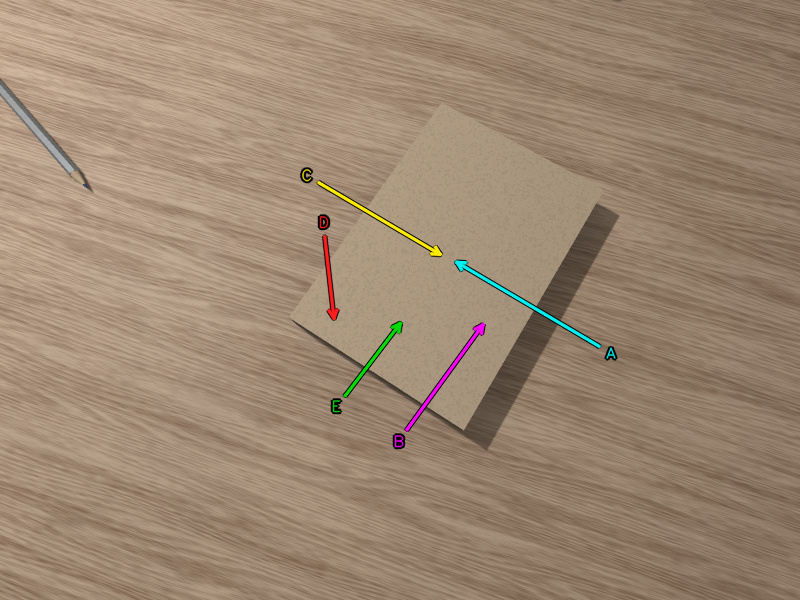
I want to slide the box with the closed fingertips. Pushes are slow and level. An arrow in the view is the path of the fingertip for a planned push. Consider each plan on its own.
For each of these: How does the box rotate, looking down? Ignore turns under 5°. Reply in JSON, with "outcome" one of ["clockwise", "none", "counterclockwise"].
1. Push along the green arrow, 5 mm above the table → {"outcome": "none"}
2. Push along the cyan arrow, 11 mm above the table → {"outcome": "none"}
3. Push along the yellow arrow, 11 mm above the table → {"outcome": "none"}
